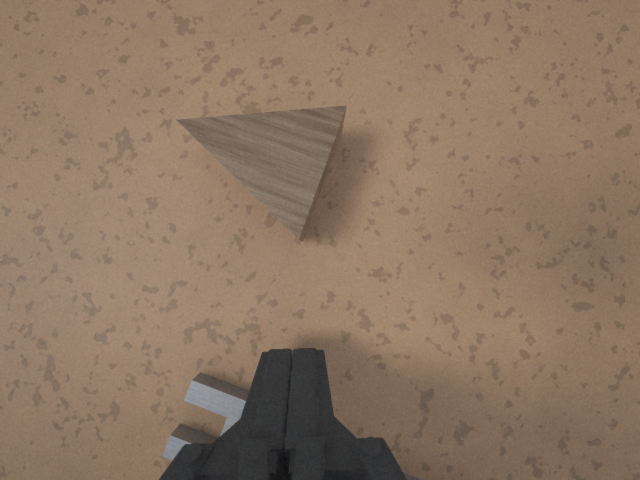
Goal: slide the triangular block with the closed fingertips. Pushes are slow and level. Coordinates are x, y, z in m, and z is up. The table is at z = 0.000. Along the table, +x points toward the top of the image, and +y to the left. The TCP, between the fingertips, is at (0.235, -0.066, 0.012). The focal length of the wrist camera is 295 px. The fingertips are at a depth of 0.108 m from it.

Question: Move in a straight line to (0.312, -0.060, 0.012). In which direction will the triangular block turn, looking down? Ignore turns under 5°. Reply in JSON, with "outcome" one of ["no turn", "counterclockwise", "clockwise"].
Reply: {"outcome": "counterclockwise"}

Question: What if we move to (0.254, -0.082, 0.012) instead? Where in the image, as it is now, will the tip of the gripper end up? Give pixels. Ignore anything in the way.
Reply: (335, 312)

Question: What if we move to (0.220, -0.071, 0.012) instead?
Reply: (307, 408)
